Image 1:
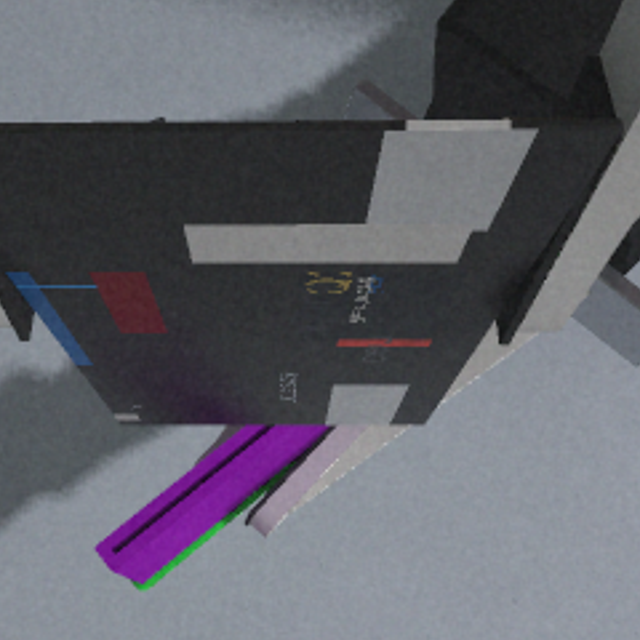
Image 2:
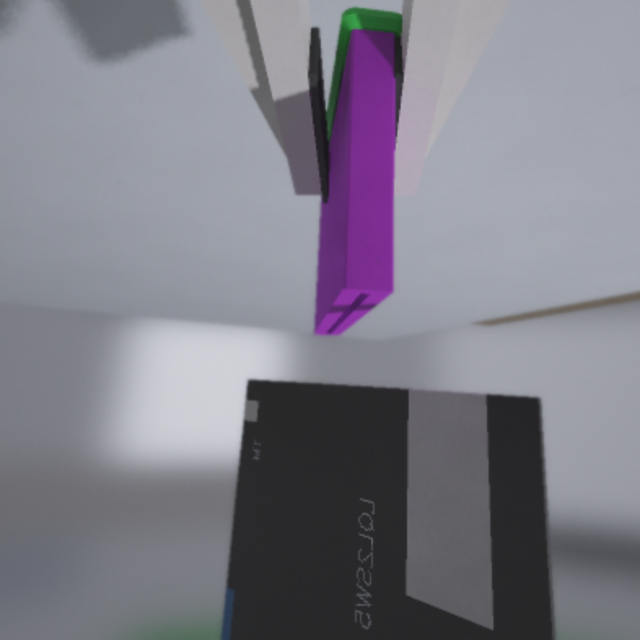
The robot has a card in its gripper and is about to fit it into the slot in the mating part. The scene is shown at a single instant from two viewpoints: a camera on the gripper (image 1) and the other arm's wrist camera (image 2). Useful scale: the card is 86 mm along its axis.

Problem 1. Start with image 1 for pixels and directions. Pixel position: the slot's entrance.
(227, 459)

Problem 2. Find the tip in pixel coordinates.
(272, 423)

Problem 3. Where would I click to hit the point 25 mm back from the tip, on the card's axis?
(270, 379)

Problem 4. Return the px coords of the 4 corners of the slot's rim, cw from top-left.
(115, 545), (329, 373), (333, 378), (119, 551)

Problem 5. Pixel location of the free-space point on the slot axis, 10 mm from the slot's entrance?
(225, 447)

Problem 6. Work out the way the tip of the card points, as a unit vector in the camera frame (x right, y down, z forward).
[0.02, 0.28, 0.96]

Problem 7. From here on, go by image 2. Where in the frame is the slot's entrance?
(340, 320)

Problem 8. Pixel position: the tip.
(358, 385)

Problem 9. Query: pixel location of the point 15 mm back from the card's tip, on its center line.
(354, 498)

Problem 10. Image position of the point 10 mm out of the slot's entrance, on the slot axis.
(338, 381)

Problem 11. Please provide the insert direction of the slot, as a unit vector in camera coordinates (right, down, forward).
[0.03, -0.96, 0.29]

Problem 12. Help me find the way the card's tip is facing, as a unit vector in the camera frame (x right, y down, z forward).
[0.04, -0.96, 0.28]

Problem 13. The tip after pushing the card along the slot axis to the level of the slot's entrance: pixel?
(360, 314)

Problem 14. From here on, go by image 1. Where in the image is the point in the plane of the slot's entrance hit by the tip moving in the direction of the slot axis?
(271, 437)

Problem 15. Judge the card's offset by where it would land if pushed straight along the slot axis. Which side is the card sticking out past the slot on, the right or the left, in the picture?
right

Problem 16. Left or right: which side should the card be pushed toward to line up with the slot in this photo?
left

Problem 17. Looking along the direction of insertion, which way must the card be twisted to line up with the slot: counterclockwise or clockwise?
counterclockwise

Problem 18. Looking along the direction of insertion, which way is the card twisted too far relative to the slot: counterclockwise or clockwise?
clockwise

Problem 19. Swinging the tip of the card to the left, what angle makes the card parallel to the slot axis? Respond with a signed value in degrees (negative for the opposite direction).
1

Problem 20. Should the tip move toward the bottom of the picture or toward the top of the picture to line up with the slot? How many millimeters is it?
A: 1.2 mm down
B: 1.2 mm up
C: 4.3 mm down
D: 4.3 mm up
C

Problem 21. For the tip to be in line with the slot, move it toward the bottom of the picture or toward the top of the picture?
down

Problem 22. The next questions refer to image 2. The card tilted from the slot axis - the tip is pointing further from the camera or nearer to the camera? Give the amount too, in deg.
1 deg nearer
